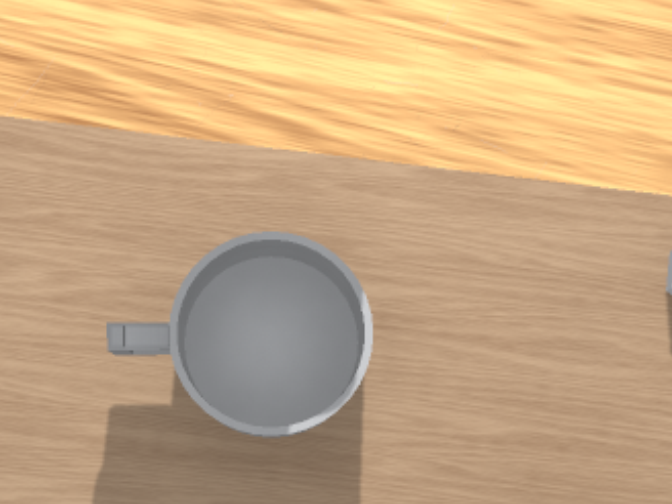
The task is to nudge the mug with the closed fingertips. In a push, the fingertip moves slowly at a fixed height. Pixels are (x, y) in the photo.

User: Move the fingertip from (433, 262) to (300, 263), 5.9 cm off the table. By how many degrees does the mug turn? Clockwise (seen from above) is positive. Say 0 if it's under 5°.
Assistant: -19

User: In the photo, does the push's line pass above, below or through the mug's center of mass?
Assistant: Above it

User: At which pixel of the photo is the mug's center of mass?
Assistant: (258, 339)

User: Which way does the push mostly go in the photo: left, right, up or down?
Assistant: left
